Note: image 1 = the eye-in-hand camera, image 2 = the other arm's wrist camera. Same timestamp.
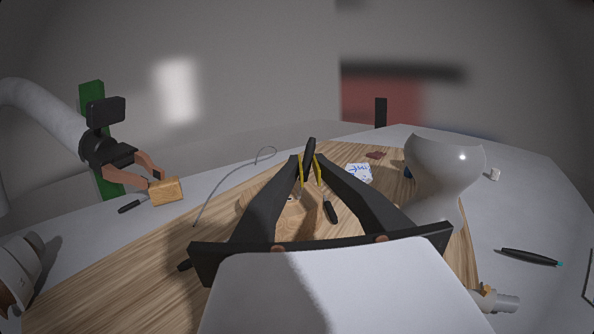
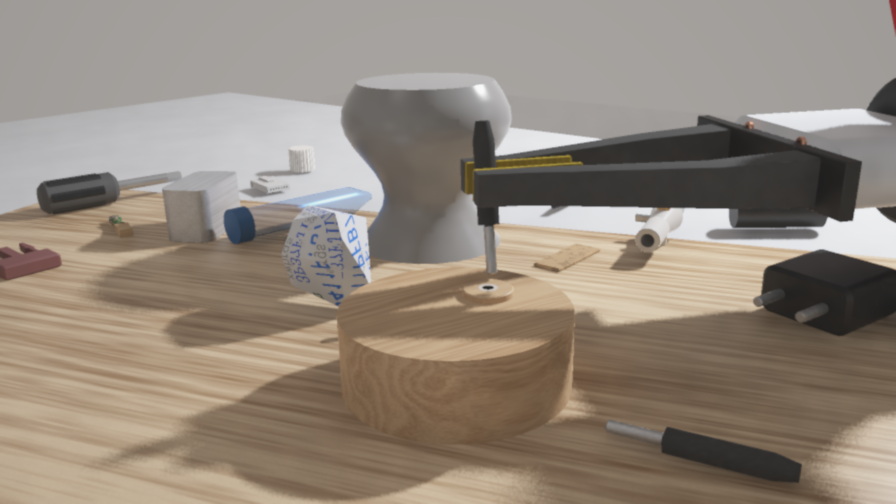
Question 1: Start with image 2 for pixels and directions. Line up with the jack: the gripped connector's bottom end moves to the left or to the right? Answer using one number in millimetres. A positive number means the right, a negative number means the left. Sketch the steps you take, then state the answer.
Bottom at [491, 273], jack at [488, 287]
Gap along the axis ≈ 1.9 mm
Pushed straight in, it lands at [491, 278]
Its miss has a component of 3.9 px to the right
Scale that way ≈ 2.77 px/mm
Offset = 3.9 / 2.77 = 1.4 mm
=> -1.4
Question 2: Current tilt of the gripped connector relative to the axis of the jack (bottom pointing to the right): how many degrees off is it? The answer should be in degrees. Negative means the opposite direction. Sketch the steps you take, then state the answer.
Bottom at [491, 273]
50 mm back along its center line: [483, 136]
If it were straight, that would be at [491, 138]
The difference has a component of 8.5 px to the left
At about 2.84 px/mm, that's 8.5 / 2.84 = 3.0 mm
Its tail end leans asin(3.0 / 50) = 3° that way, so its bottom points to the right
=> 3
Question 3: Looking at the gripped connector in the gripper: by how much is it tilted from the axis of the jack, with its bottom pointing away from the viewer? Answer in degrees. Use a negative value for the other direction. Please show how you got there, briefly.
If it were straight, the gripped connector would be seen about 69° from end-on
It's seen about 84° from end-on
Its tail end leans 84 - 69 = 15° away from the viewer, so its bottom points toward the viewer
=> -15
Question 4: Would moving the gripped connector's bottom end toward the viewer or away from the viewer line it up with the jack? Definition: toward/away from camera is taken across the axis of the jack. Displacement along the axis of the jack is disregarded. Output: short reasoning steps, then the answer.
Image 2: bottom at [491, 273], jack at [488, 287]
Image 1: bottom at [298, 198], jack at [289, 198]
Let g be the gap along the axis, d the offset away from image 2's camera, and s the offset to the right in image 2
s ≈ 1.4 mm
In image 2 it looks 5.0 mm out along the axis: 0.93 g + 0.37 d = 5.0
In image 1 it looks 8.0 mm across the axis (right is positive): 0.96 d - 0.29 s = 8.0
Solving: g = 1.9 mm, d = 8.8 mm
=> toward
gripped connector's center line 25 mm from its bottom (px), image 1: [304, 172]
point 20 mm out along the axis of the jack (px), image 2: [487, 234]
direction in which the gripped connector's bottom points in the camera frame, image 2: [0.07, 0.99, 0.08]
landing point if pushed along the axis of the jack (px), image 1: [298, 200]
